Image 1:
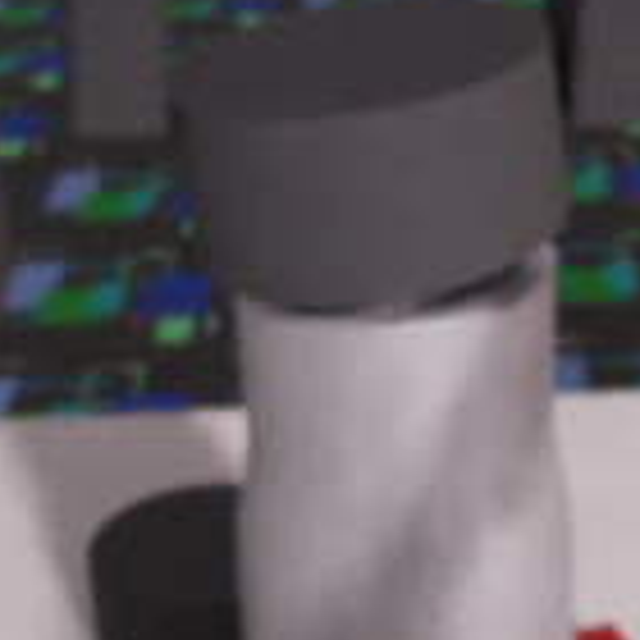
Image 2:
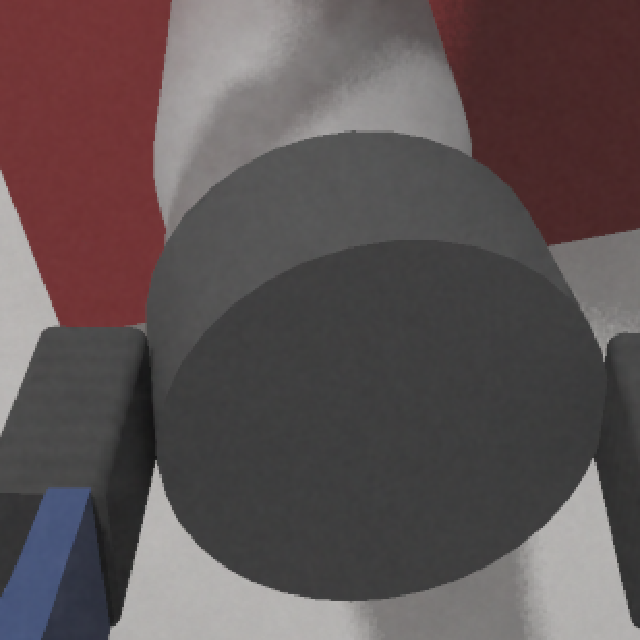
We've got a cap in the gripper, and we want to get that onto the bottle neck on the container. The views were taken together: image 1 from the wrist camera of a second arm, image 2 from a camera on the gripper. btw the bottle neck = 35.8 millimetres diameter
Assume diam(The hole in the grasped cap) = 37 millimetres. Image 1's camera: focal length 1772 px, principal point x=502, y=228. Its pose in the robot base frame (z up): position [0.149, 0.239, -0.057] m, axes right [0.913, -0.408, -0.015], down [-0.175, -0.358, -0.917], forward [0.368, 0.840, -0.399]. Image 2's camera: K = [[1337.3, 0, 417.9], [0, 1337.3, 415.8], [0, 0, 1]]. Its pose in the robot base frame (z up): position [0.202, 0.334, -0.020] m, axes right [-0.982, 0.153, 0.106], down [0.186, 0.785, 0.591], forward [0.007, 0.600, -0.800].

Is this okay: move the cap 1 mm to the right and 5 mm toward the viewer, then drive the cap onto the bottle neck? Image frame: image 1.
Not yet. That move goes the wrong way. Swing the cap's rear end 6.0° to the right, pivoting on its leading end. Shift the cap 1 mm to the right and 5 mm away from the viewer. Then push it straight on.

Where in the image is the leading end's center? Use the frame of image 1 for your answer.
x=383, y=225

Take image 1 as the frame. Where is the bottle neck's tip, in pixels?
x=394, y=255

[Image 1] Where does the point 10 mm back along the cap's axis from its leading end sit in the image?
x=369, y=139

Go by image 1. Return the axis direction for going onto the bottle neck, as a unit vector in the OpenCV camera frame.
[0.02, 0.92, 0.40]

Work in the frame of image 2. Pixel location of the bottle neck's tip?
x=331, y=326

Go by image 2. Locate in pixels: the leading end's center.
x=351, y=315

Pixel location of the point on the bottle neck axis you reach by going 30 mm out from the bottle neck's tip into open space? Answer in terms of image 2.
x=349, y=510

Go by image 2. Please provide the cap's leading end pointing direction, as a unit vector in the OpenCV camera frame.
[-0.21, -0.61, 0.77]

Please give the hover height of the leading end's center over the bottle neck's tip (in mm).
6

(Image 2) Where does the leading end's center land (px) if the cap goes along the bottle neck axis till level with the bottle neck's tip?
x=348, y=285

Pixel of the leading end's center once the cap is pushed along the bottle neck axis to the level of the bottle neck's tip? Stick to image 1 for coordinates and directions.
x=385, y=275
